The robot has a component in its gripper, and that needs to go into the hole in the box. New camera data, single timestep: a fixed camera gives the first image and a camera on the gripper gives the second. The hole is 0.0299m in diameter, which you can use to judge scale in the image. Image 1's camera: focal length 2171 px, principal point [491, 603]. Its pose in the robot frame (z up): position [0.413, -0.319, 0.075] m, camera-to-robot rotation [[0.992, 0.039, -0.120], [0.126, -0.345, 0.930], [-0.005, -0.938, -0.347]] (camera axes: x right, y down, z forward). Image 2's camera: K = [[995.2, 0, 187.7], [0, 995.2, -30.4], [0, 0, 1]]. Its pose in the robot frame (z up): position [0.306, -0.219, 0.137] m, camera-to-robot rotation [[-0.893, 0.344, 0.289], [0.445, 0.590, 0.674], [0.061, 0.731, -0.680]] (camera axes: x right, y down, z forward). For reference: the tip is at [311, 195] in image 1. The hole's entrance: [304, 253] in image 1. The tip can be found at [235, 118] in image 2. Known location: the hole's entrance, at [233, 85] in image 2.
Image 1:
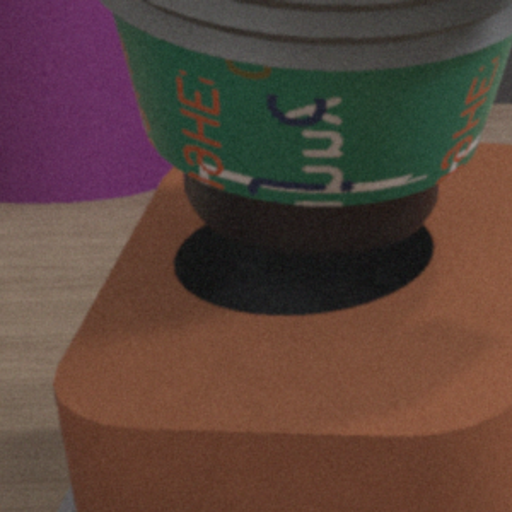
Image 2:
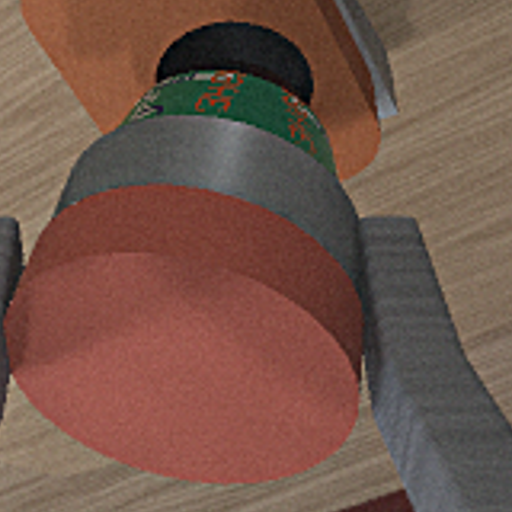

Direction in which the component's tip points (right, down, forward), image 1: [-0.08, 0.77, 0.64]
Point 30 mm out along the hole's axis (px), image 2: [229, 203]
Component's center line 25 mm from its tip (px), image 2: [212, 219]
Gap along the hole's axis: 5.8 mm
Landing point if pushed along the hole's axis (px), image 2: [236, 98]
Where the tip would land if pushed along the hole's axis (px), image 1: [315, 241]
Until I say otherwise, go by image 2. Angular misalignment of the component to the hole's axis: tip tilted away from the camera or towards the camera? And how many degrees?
1° towards
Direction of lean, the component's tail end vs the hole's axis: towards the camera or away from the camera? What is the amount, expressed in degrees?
1° away
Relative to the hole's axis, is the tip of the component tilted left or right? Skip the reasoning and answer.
Right
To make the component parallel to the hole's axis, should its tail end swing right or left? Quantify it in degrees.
7° right
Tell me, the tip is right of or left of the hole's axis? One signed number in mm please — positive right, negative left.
0.6
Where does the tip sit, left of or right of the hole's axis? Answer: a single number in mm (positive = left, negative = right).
-0.6
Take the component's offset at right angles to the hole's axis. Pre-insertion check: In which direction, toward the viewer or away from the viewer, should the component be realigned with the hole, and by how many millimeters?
Toward the viewer, 3.0 mm
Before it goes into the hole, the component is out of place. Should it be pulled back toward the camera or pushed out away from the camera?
Pulled back
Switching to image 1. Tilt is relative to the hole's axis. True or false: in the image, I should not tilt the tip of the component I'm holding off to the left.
True
